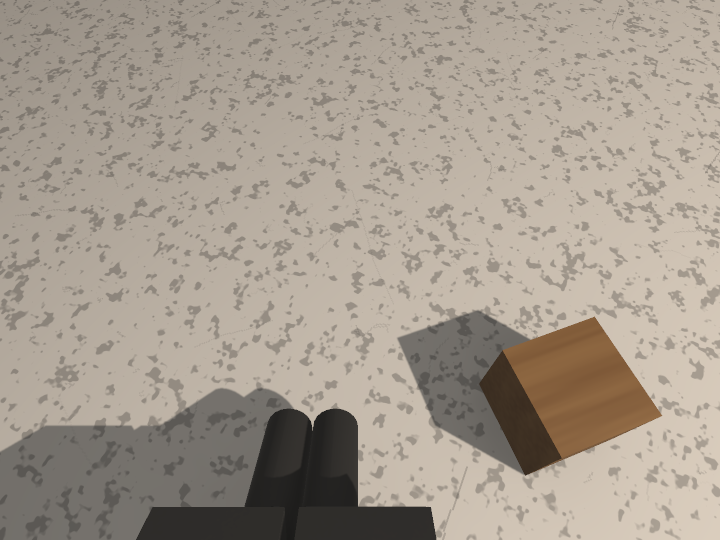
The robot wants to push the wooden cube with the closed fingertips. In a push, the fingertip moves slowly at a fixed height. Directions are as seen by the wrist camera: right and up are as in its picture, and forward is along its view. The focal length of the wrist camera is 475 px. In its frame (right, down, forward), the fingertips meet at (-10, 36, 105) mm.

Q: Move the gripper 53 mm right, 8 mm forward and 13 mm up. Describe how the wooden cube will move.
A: It slides, and turns clockwise by about 20° (seen from above).
